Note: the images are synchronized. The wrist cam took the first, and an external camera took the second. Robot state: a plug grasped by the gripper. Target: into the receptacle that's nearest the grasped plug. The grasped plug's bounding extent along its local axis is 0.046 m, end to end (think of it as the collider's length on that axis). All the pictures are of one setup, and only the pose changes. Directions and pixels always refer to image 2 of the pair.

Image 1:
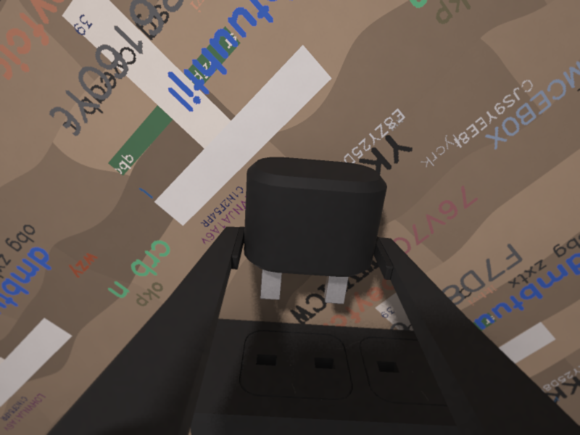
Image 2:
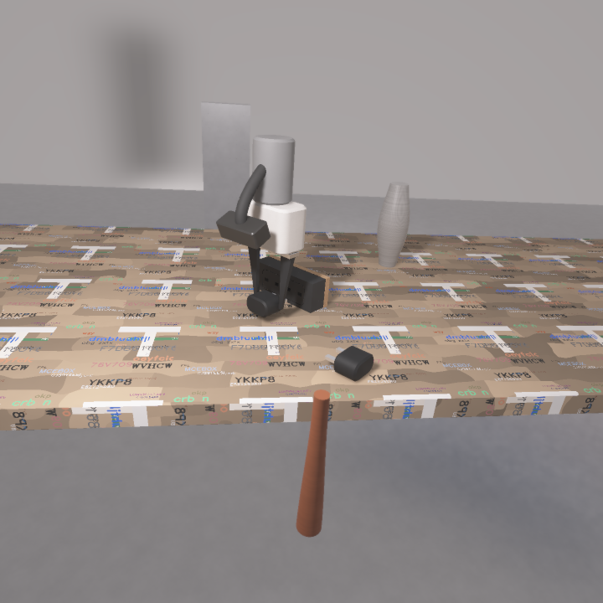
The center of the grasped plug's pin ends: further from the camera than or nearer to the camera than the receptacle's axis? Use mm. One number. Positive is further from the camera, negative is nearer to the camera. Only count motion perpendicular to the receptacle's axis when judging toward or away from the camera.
-1
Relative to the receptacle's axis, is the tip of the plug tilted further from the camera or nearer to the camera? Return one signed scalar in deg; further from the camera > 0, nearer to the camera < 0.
0

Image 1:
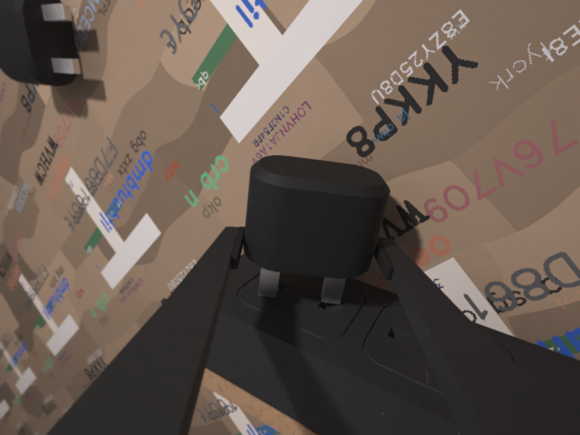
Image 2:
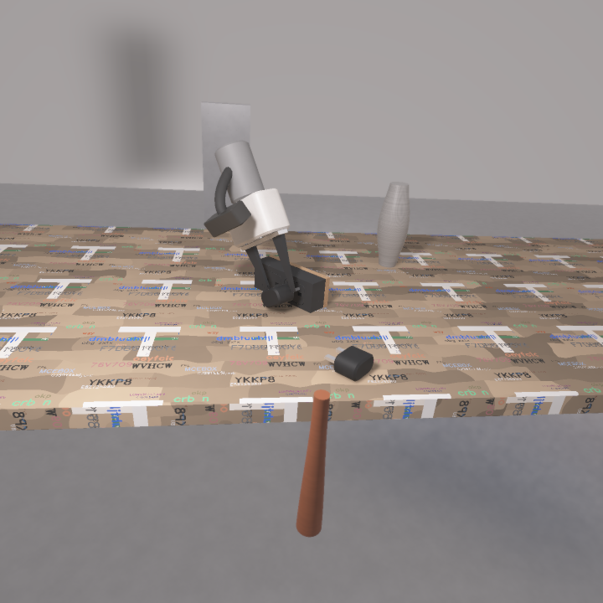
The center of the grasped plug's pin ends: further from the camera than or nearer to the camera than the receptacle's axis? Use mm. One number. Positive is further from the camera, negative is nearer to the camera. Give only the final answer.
-2
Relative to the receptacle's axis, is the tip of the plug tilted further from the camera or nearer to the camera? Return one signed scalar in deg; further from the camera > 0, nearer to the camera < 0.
-3

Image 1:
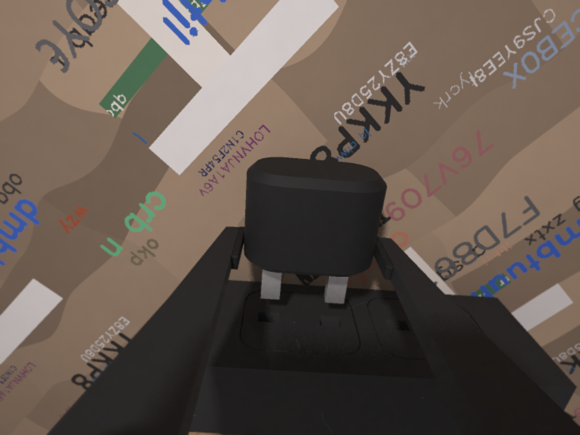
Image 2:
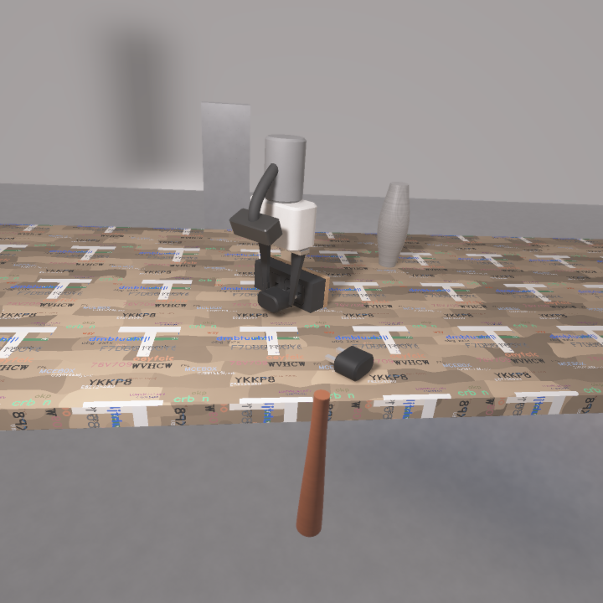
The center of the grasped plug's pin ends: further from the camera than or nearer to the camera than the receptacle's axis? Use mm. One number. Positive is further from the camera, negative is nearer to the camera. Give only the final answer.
0
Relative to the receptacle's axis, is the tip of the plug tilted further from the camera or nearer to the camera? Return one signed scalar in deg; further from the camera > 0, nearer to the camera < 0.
0

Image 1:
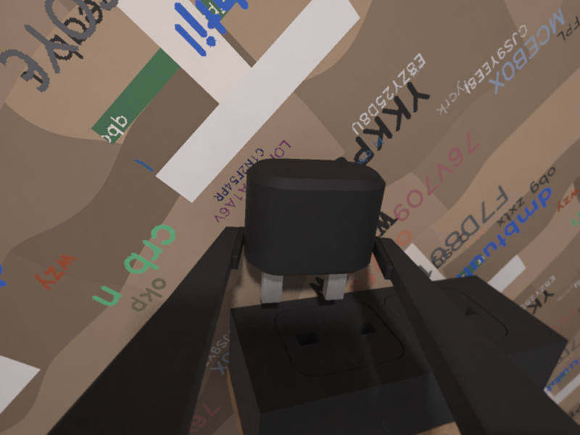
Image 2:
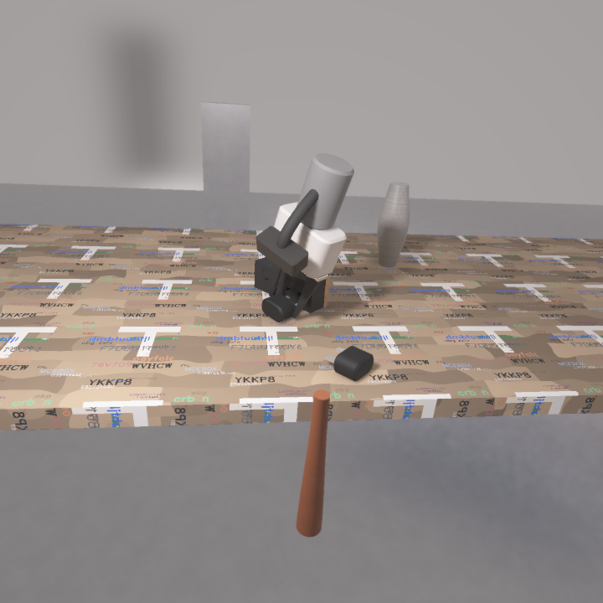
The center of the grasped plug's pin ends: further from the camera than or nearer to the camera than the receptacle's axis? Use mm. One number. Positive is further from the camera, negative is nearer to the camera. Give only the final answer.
-6
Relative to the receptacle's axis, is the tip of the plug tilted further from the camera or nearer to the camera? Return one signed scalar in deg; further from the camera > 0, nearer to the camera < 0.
0

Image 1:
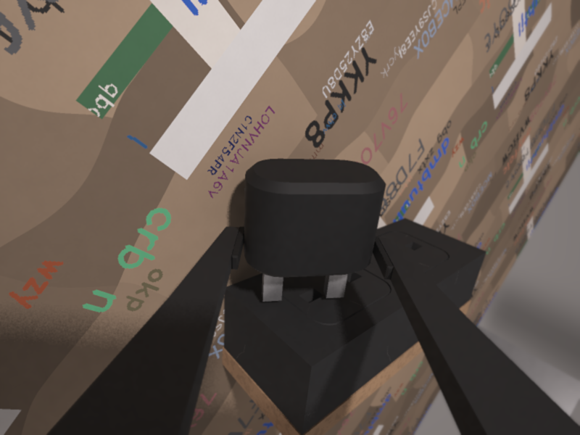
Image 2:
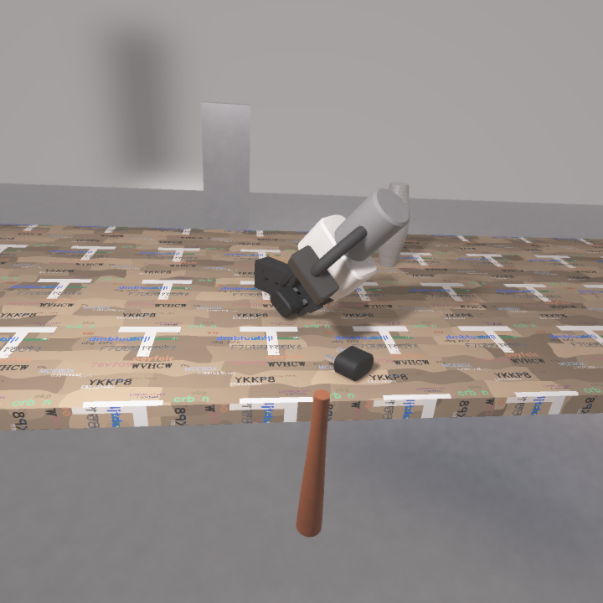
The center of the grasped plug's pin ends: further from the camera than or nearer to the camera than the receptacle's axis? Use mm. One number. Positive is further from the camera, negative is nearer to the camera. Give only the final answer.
-14
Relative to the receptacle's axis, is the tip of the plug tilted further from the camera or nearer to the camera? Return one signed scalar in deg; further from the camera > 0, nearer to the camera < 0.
2

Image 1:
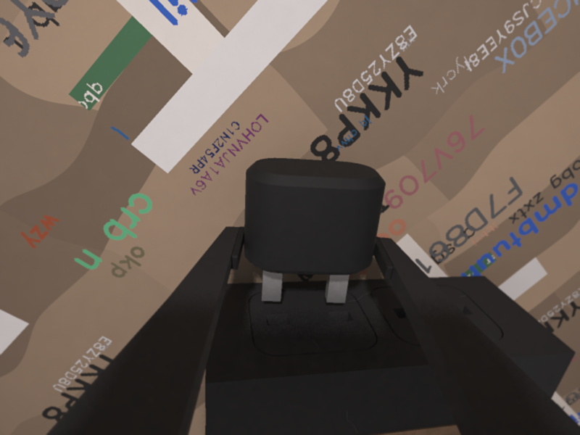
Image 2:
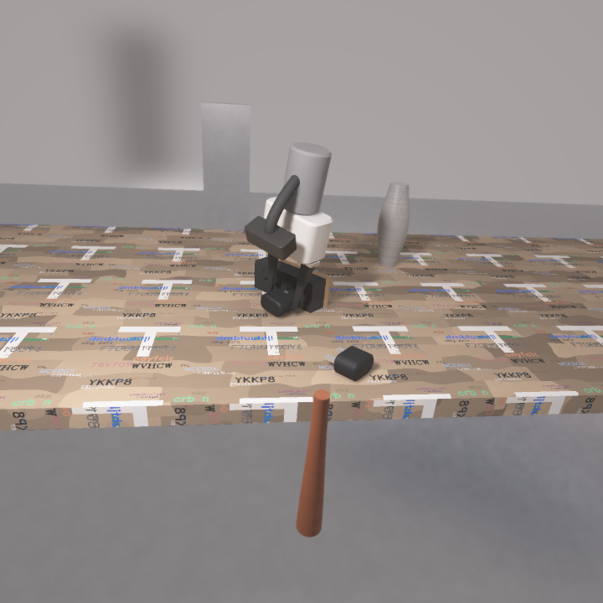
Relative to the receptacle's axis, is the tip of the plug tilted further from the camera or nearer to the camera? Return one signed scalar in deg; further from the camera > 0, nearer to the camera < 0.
-1
